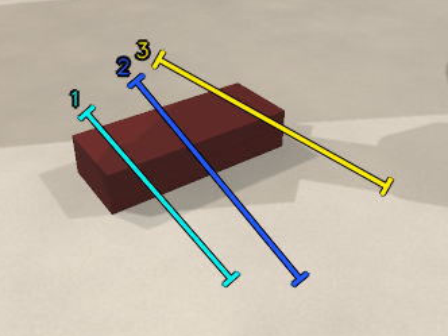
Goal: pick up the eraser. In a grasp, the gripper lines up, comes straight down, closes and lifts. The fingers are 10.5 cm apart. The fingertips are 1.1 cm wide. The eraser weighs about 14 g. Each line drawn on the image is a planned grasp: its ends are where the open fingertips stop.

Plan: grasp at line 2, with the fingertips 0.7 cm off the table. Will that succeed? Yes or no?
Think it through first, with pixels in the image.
Open fingertips: (136, 80) and (300, 279)
Way in: clear.
The fingers overlap it by 0.5 cm from their tips.
Width at the pads: 2.3 cm
Once gripped, the pads press on it head-on.
Weight: about 14 g
Center of mass: (182, 141), 0.0 cm horizontally from the middle of where it's gripped
The pads can hold that.
Answer: Yes
